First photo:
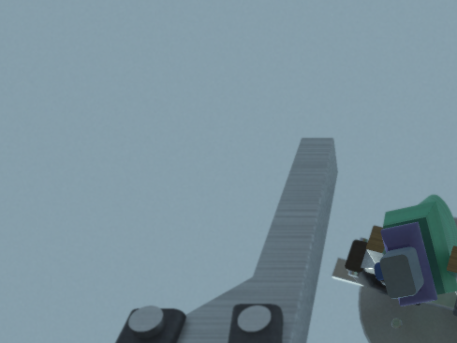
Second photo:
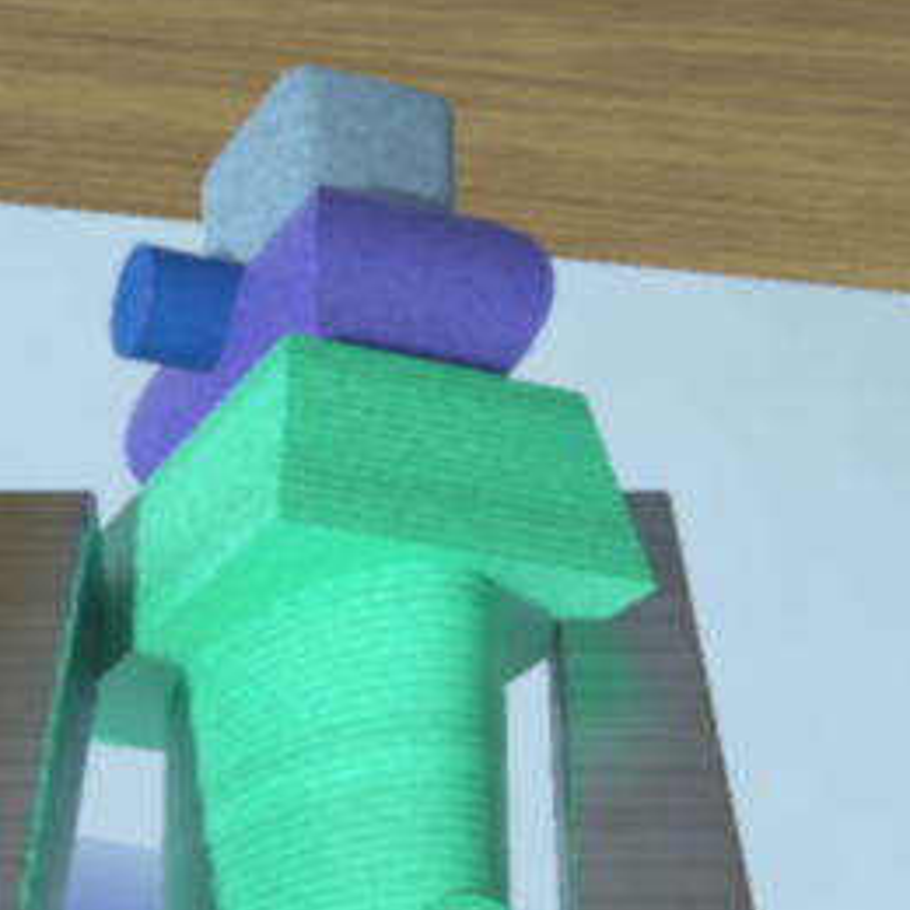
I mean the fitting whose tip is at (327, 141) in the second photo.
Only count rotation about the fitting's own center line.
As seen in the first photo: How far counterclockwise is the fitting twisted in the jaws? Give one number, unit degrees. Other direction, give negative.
26
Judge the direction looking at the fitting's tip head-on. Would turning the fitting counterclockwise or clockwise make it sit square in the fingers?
clockwise
